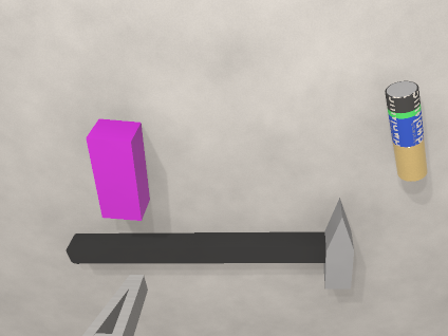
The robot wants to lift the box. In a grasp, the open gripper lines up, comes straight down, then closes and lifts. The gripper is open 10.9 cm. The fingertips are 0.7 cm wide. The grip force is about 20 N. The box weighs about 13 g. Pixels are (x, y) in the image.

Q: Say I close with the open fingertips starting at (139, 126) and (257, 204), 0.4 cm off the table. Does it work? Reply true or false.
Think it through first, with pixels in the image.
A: Way in: a finger hits the box at (131, 142).
Answer: false
